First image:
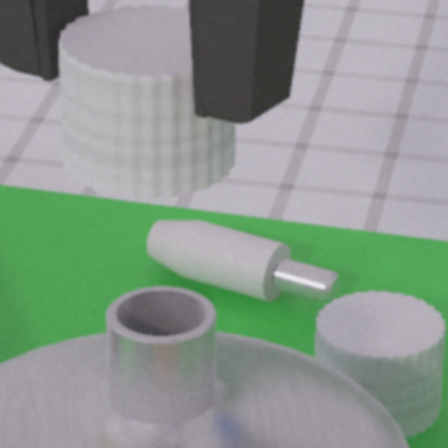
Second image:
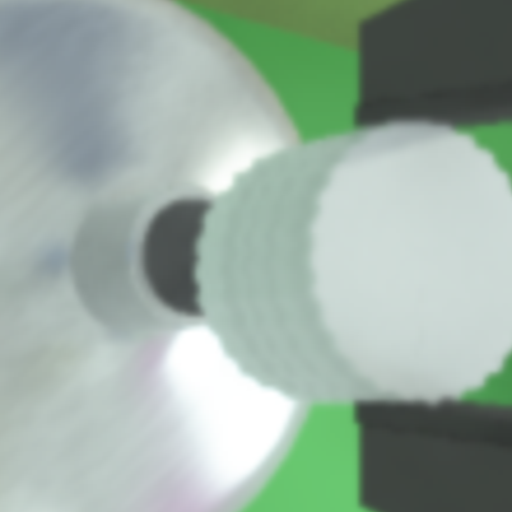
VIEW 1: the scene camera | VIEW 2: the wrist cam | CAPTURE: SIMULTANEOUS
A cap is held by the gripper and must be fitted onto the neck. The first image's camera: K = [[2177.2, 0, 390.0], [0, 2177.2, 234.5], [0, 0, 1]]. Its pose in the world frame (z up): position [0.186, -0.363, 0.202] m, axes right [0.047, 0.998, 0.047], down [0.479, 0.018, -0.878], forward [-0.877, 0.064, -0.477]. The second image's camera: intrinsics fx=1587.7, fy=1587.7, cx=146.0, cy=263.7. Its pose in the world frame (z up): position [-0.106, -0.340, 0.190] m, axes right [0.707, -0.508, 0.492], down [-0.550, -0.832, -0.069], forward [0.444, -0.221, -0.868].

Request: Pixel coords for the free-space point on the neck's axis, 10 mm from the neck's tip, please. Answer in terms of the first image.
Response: x=161, y=239
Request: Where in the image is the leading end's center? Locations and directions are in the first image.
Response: x=149, y=158
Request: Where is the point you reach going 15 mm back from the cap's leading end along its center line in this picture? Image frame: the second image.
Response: x=426, y=260
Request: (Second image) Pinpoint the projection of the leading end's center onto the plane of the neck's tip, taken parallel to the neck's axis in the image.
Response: x=180, y=287
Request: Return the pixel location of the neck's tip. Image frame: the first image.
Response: x=161, y=312
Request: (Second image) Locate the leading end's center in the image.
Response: x=303, y=274
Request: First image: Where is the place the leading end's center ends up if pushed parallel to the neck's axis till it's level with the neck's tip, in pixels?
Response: x=150, y=300
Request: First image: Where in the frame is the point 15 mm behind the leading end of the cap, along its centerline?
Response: x=148, y=40
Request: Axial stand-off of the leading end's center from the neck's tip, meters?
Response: 0.019 m
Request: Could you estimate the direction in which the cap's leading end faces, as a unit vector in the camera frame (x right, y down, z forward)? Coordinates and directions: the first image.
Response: [-0.05, 0.88, 0.48]
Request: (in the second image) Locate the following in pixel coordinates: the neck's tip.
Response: x=194, y=256
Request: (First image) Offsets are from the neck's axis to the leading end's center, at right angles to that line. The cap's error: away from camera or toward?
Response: Away from the camera.
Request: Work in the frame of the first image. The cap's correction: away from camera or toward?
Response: Toward the camera.
